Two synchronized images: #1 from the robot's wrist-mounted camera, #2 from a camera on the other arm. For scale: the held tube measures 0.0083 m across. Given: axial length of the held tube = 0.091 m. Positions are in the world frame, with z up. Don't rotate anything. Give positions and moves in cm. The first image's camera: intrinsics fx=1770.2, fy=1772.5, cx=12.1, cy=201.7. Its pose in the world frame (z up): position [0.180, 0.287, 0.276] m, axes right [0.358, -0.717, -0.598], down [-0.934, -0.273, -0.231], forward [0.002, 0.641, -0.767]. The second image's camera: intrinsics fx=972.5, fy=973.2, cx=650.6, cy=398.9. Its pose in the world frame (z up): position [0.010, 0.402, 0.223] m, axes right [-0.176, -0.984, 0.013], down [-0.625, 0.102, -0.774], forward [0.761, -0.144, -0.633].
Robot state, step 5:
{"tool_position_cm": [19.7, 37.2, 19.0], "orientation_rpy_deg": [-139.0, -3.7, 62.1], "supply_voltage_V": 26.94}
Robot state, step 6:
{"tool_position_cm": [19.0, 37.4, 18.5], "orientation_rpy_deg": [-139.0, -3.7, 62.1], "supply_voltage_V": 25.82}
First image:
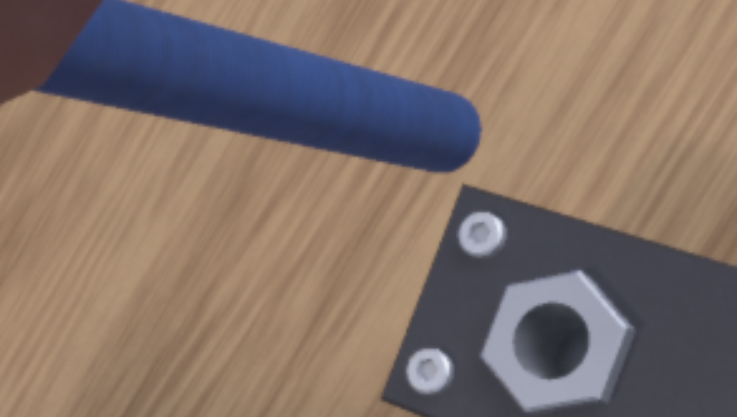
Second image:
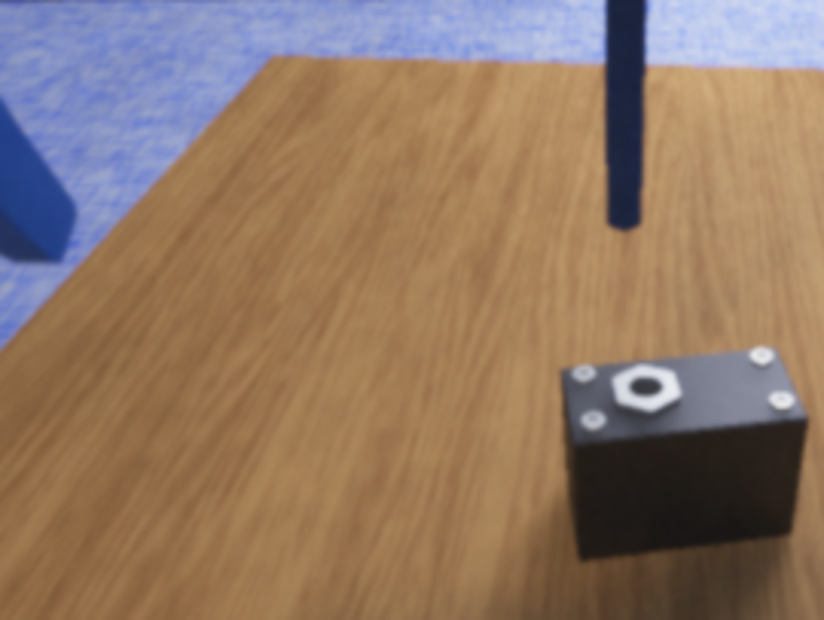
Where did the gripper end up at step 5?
[19.7, 37.2, 19.0]

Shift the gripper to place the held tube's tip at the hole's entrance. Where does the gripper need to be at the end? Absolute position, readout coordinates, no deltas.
[17.5, 37.1, 14.8]
